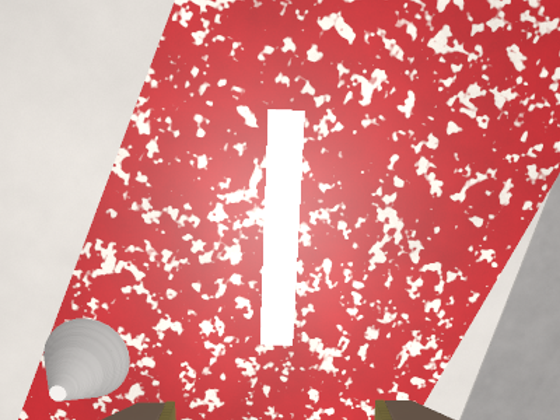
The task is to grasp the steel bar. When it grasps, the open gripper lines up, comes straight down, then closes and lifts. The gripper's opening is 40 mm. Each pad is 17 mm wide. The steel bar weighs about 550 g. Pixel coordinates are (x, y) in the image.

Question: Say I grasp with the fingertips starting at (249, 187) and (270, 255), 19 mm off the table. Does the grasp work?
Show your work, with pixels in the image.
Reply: Way in: a finger hits the steel bar at (285, 257).
Answer: No.
